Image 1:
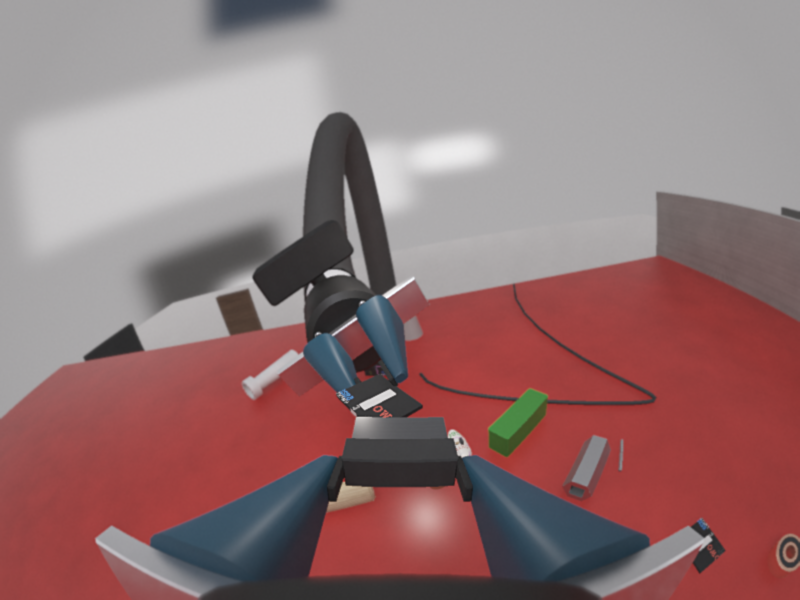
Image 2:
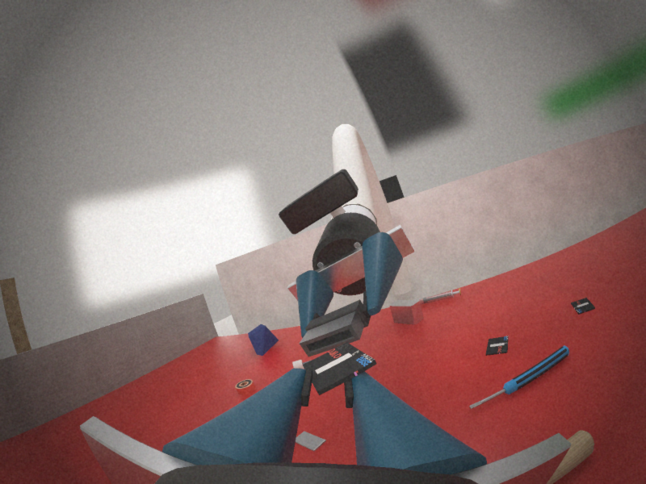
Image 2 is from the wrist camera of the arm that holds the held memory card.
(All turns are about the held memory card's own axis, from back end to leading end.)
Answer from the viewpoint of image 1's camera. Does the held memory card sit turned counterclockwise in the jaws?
no

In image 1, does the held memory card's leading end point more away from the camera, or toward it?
toward

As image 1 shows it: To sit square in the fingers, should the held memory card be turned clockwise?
no

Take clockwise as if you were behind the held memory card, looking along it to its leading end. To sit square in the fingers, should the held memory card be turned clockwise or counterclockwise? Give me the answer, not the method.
clockwise
